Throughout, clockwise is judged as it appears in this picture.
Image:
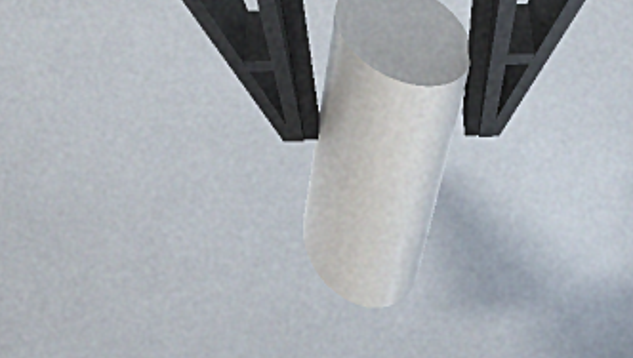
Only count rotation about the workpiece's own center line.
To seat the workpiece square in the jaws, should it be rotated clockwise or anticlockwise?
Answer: clockwise
